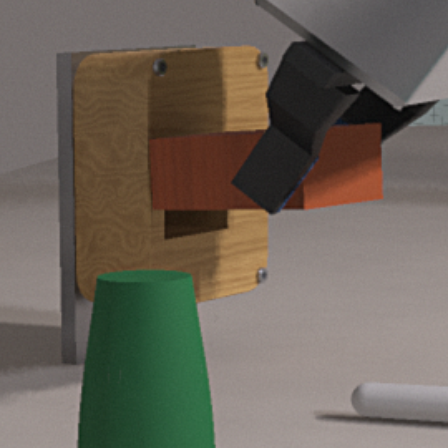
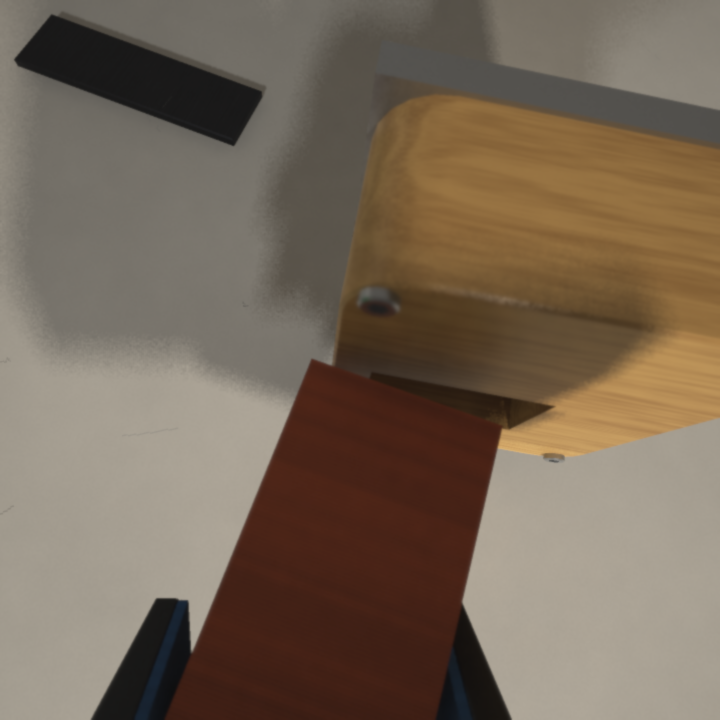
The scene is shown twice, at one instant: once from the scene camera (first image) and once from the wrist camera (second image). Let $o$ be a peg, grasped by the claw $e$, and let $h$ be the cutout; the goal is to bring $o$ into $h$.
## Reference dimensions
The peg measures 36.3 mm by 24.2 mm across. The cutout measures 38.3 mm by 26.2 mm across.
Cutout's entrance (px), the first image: [196, 197]
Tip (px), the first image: [189, 170]
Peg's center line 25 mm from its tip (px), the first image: [244, 168]
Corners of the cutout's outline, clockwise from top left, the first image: [163, 165], [227, 156], [227, 228], [164, 240]
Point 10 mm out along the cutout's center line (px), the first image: [220, 198]
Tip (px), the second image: [395, 410]
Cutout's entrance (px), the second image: [448, 404]
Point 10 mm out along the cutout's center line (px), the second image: [443, 447]
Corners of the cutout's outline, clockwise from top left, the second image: [371, 371], [556, 406], [508, 429], [359, 402]
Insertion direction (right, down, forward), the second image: [0.16, -0.93, 0.33]
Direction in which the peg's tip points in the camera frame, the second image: [0.32, -0.87, 0.37]
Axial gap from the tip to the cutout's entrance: 0.63 cm
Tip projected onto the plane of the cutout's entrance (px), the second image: [399, 380]
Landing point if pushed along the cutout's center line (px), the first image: [174, 169]
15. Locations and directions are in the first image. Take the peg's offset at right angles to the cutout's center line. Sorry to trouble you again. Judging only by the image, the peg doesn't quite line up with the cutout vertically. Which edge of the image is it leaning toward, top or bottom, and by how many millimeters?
Top, 9.5 mm
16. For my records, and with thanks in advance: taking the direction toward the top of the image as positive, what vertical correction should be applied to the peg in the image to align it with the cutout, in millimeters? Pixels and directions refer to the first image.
-9.5 mm
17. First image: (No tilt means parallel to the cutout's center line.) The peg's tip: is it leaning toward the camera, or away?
away
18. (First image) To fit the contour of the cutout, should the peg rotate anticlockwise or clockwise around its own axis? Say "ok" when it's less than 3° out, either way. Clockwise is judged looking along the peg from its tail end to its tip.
ok
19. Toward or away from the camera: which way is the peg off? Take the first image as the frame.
Toward the camera
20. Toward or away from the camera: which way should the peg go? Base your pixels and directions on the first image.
Away from the camera
